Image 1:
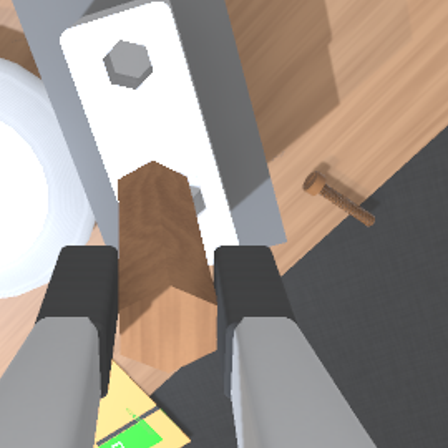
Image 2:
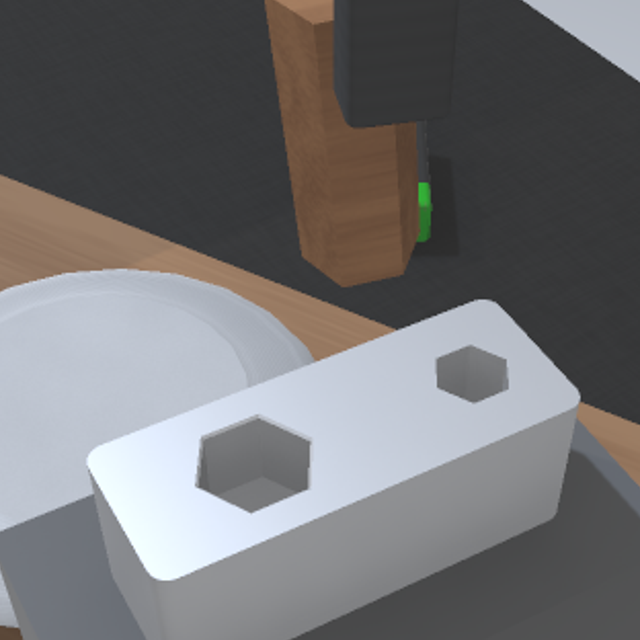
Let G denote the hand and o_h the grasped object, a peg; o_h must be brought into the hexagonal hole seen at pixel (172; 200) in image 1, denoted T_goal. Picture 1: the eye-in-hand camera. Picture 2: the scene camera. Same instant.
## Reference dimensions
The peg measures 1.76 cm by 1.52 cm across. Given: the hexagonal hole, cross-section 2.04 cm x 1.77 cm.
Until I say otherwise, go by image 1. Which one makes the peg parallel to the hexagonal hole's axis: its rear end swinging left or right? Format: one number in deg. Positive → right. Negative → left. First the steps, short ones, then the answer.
Tip at (153, 195)
30 mm back along its center line: (162, 277)
If it were straight, that would be at (149, 263)
The difference has a component of 13.2 px right
At about 5.71 px/mm, that's 13.2 / 5.71 = 2.3 mm
Its rear end leans asin(2.3 / 30) = 4° that way, so its tip points left
So: -4
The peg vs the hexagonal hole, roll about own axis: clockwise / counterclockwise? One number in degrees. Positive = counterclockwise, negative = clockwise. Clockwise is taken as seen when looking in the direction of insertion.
-17
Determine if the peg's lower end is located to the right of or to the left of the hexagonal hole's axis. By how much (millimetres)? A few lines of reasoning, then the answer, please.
Tip at (153, 195), hexagonal hole at (172, 200)
Gap along the axis ≈ 38.4 mm
Pushed straight in, it lands at (155, 142)
Its miss has a component of 17.1 px left
Scale that way ≈ 3.45 px/mm
Offset = 17.1 / 3.45 = 5.0 mm
So: 5.0 mm left
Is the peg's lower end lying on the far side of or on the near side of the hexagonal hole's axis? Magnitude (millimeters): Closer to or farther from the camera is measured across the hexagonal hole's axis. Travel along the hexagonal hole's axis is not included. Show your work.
Image 1: tip at (153, 195), hexagonal hole at (172, 200)
Image 2: tip at (361, 243), hexagonal hole at (255, 462)
Let g be the gap along the axis, d the offset away from image 1's camera, and s the offset to the right in image 1
s ≈ -5.0 mm
In image 1 it looks -1.3 mm out along the axis: 0.4 g + 0.91 d + 0.03 s = -1.3
In image 2 it looks 30.4 mm out along the axis: 0.66 g - 0.08 d - 0.75 s = 30.4
Solving: g = 38.2 mm, d = -18.1 mm
So: 18.1 mm to the near side
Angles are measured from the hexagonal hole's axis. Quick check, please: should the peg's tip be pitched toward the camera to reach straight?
No
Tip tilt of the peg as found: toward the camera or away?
As found, the tip is tilted 6° toward the camera.
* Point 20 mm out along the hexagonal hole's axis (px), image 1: (173, 231)
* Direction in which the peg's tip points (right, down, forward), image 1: [-0.08, -0.44, 0.90]
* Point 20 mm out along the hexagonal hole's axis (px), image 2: (248, 375)
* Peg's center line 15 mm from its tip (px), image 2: (353, 164)
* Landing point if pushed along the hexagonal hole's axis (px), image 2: (357, 423)
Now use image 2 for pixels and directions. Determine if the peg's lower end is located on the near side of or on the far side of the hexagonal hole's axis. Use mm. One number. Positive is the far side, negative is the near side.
7.9
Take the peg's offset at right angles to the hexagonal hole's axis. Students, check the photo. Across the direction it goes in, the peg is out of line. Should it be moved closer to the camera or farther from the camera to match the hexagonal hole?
Closer
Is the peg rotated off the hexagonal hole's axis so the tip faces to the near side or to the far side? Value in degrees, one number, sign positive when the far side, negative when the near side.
5
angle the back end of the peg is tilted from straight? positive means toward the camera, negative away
+5°
